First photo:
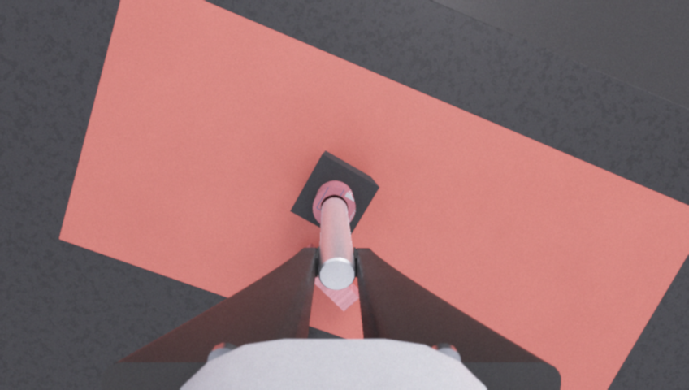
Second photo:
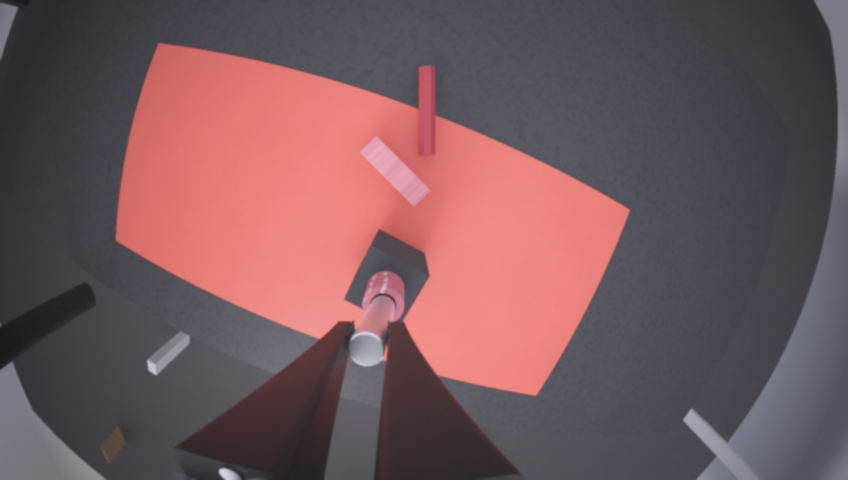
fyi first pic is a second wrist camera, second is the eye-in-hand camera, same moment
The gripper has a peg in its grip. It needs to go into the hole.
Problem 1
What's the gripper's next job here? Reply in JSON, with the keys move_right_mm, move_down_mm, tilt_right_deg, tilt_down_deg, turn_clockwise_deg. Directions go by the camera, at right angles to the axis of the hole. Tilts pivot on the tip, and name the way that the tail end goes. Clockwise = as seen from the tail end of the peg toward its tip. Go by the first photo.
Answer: {"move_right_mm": -0.1, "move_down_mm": 0.1, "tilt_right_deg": -2, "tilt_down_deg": -10, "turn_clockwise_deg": 0}
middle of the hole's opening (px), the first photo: (334, 208)
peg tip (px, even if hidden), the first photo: (334, 209)
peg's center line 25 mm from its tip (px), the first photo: (335, 227)
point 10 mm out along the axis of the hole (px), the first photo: (334, 212)
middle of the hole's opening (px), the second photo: (383, 305)
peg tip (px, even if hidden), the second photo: (382, 307)
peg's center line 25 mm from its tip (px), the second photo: (378, 319)
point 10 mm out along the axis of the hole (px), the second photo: (382, 312)
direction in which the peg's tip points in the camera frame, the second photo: [-0.04, -0.04, 1.00]
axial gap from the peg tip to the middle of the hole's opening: 3 mm
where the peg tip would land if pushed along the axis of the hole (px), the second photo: (383, 305)
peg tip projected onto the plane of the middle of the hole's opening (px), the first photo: (334, 208)
